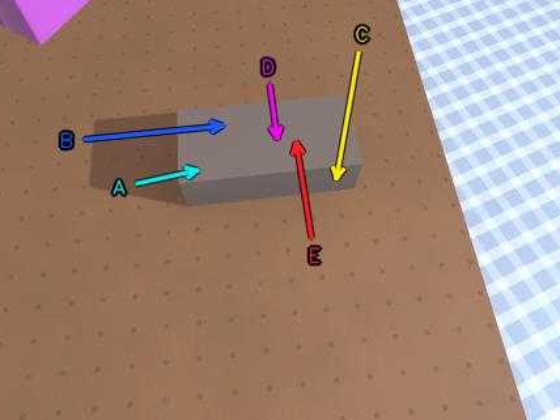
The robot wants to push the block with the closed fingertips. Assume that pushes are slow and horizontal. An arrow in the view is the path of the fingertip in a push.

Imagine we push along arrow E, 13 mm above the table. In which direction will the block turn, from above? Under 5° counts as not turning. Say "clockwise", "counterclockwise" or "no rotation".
counterclockwise
